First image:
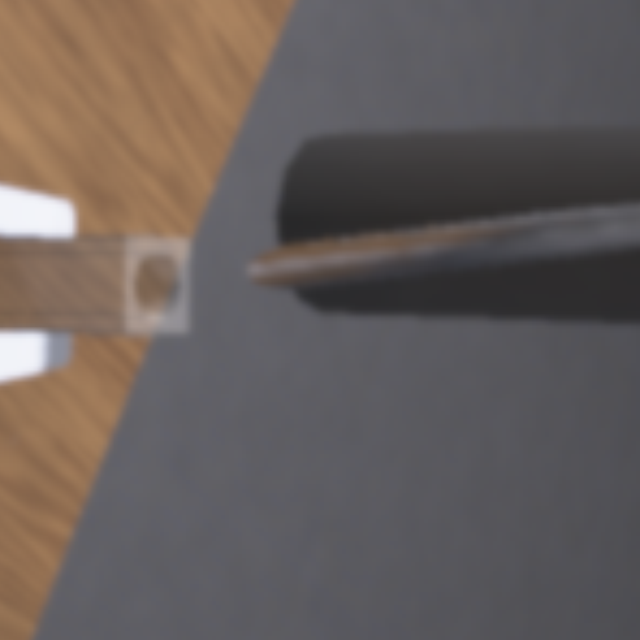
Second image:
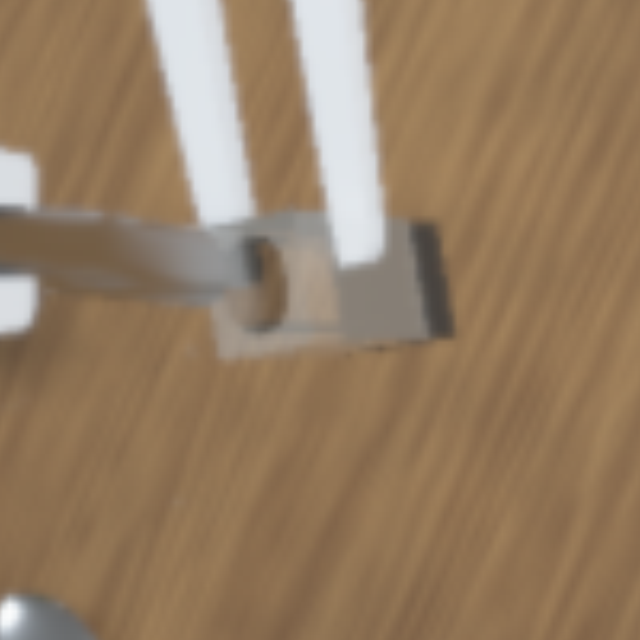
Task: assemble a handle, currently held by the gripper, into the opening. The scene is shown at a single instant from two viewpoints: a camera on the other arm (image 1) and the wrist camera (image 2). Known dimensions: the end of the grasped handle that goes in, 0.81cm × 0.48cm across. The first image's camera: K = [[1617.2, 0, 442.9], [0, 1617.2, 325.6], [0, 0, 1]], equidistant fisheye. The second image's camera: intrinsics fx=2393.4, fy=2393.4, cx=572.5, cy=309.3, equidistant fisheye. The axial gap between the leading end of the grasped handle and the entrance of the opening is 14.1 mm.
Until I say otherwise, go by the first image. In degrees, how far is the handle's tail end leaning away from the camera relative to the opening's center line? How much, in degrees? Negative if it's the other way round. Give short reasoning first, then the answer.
Leading end at [258, 271]
30 mm back along its center line: [504, 241]
If it were straight, that would be at [506, 273]
The difference has a component of 0.7 px toward the camera
At about 2.93 px/mm, that's 0.7 / 2.93 = 0.2 mm
Its tail end leans asin(0.2 / 30) = 0° that way
Answer: 0
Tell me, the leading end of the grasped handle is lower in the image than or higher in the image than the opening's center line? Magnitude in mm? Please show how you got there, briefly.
Leading end at [258, 271], opening at [158, 285]
Gap along the axis ≈ 14.1 mm
Pushed straight in, it lands at [153, 270]
Its miss has a component of 14.9 px up in the image
Scale that way ≈ 8.39 px/mm
Offset = 14.9 / 8.39 = 1.8 mm
Answer: 1.8 mm higher
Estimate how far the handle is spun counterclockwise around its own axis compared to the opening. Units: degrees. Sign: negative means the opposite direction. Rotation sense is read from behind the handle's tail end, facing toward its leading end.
4
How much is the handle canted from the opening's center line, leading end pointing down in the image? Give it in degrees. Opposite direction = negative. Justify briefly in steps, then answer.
Leading end at [258, 271]
30 mm back along its center line: [504, 241]
If it were straight, that would be at [506, 273]
The difference has a component of 32.2 px up in the image
At about 9.26 px/mm, that's 32.2 / 9.26 = 3.5 mm
Its tail end leans asin(3.5 / 30) = 7° that way, so its leading end points down in the image
Answer: 7
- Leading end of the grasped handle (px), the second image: [213, 269]
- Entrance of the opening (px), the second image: [255, 285]
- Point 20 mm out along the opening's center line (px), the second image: [175, 284]
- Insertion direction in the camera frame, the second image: [0.29, 0.00, 0.96]
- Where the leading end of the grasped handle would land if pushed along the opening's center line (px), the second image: [268, 271]
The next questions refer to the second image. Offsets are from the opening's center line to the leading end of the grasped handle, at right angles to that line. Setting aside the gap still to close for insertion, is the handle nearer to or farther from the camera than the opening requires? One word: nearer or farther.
nearer
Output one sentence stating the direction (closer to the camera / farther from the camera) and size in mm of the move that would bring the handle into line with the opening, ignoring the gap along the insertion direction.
Move it 1.5 mm farther from the camera.
